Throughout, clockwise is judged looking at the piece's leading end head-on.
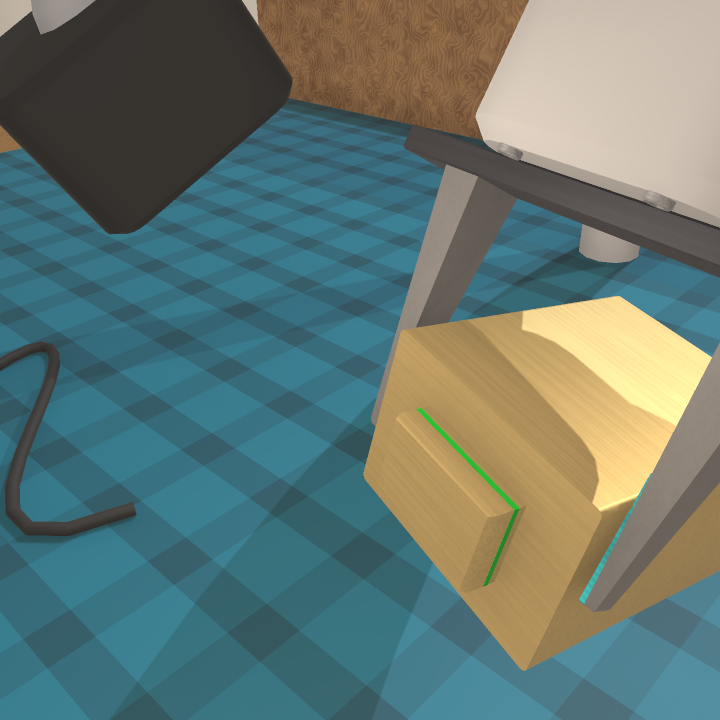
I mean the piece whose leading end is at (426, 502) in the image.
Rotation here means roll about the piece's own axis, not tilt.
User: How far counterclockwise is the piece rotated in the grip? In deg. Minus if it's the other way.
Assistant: -8
